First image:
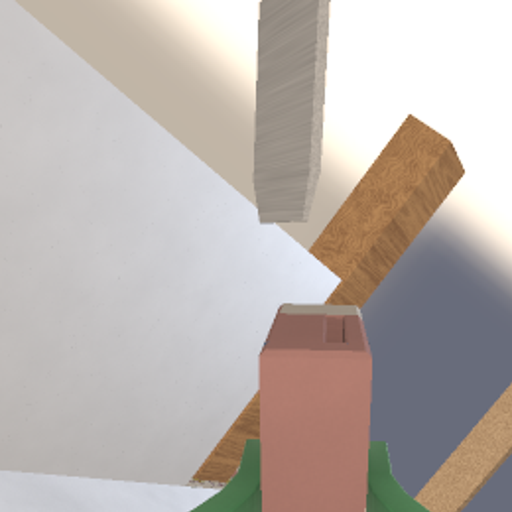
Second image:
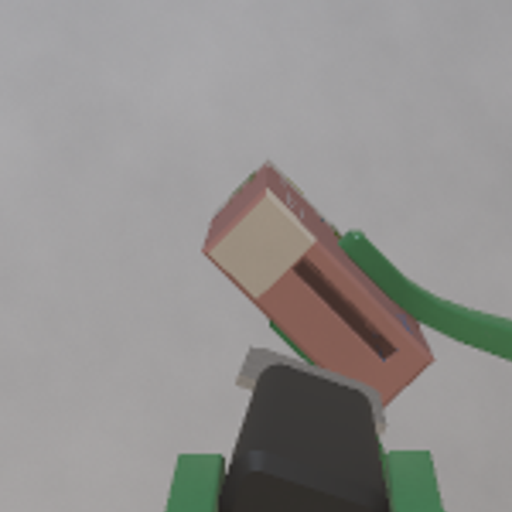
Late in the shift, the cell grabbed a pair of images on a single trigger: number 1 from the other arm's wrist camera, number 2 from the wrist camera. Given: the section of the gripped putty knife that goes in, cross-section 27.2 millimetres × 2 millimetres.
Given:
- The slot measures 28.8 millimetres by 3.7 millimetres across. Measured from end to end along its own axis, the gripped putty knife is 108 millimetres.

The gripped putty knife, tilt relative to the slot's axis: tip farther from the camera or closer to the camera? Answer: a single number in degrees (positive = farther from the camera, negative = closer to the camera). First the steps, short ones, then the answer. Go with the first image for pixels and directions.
Tip at (282, 222)
30 mm back along its center line: (289, 43)
If it were straight, that would be at (280, 38)
The difference has a component of 3.4 px farther from the camera
At about 1.1 px/mm, that's 3.4 / 1.1 = 3.1 mm
Its rear end leans asin(3.1 / 30) = 6° that way, so its tip points closer to the camera
Answer: -6
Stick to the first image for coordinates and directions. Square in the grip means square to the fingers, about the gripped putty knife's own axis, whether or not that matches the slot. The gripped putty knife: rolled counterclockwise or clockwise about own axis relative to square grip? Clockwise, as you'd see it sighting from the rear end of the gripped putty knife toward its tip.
clockwise
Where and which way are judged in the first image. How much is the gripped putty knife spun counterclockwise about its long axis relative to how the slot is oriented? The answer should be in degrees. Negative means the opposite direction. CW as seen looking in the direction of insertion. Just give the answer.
26
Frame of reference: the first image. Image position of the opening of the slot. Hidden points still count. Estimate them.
(335, 327)
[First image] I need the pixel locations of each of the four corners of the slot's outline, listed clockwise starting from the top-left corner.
(326, 315), (342, 315), (345, 342), (325, 342)
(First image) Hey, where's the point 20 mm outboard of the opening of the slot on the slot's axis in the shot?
(337, 222)
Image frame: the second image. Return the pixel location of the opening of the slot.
(345, 310)
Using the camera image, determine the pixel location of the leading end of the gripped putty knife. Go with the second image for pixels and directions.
(313, 367)
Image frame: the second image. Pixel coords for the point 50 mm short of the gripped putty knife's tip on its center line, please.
(310, 417)
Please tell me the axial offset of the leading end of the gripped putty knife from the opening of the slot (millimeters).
19.8 mm
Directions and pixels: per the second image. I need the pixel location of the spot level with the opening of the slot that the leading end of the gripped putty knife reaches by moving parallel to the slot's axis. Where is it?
(311, 343)
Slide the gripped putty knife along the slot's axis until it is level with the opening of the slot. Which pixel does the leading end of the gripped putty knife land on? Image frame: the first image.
(282, 326)
